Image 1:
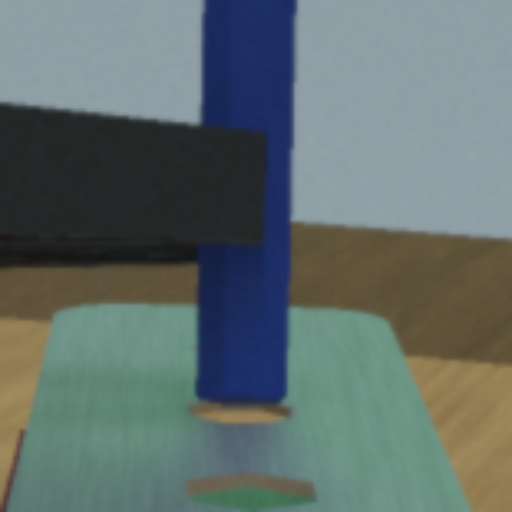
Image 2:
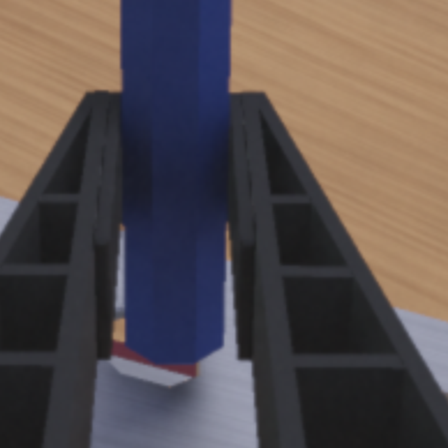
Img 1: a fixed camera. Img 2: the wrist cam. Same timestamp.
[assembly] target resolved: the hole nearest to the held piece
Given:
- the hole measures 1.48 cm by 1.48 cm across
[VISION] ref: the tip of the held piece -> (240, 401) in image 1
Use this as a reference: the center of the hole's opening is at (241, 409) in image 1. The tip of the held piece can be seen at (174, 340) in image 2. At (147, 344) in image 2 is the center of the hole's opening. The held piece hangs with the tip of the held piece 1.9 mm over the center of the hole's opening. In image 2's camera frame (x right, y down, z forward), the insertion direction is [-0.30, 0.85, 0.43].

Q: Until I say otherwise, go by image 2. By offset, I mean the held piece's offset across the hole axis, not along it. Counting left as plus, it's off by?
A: -3.1 mm
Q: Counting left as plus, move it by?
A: 3.1 mm
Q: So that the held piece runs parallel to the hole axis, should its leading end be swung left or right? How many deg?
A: 17.4° left
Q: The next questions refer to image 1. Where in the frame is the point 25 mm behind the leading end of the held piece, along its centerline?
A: (244, 218)
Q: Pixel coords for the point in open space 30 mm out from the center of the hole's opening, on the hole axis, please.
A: (245, 191)
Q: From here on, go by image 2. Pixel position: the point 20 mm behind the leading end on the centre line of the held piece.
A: (175, 205)
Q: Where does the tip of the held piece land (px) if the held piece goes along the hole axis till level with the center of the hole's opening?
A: (170, 351)
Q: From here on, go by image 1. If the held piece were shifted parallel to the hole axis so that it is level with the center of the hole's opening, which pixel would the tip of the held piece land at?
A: (240, 414)
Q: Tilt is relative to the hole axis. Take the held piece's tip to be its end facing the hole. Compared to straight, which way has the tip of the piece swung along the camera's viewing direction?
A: Toward the camera
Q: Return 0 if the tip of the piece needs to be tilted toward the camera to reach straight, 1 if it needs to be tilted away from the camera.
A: 1
